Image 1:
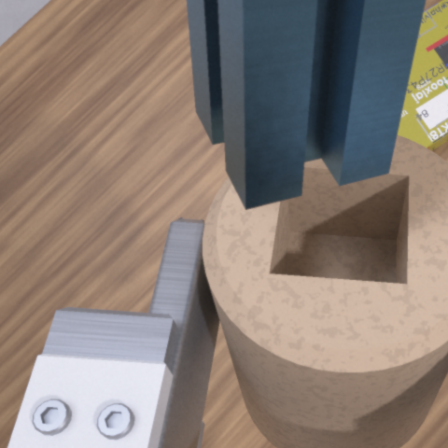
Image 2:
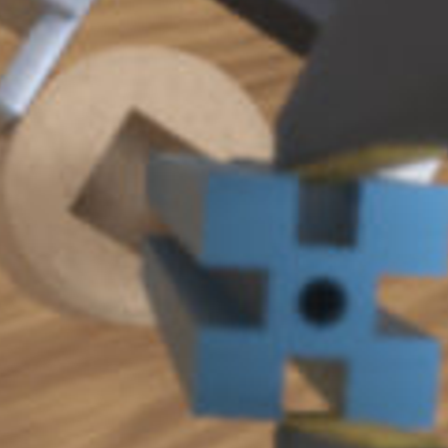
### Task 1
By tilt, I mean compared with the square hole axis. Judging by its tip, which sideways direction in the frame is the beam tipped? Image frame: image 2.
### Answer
Right
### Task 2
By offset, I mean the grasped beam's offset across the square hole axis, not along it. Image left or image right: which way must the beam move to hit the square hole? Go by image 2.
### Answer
Image left
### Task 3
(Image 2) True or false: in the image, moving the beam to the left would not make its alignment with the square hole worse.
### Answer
True
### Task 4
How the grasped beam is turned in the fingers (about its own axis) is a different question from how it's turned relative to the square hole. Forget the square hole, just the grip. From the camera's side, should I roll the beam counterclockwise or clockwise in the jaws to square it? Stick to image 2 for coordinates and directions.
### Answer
counterclockwise
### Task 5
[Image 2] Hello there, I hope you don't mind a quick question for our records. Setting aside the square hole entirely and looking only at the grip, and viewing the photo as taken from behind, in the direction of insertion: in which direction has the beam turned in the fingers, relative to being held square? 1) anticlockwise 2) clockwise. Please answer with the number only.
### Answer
2
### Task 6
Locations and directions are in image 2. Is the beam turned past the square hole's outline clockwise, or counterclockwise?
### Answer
counterclockwise
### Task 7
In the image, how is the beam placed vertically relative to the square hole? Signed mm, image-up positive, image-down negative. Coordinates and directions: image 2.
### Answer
-5 mm
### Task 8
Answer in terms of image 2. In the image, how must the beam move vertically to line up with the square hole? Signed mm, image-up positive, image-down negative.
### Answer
+5 mm
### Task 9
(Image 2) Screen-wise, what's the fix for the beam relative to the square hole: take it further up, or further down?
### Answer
Take it further up on the screen.
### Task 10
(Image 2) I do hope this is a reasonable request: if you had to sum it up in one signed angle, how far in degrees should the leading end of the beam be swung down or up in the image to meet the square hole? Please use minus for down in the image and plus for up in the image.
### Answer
-6°
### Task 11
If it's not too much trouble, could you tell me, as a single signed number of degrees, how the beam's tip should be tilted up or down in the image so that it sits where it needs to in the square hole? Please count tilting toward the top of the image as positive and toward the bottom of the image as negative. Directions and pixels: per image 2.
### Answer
-6°
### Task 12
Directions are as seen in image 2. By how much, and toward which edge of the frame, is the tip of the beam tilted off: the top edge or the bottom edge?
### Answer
6° toward the top edge
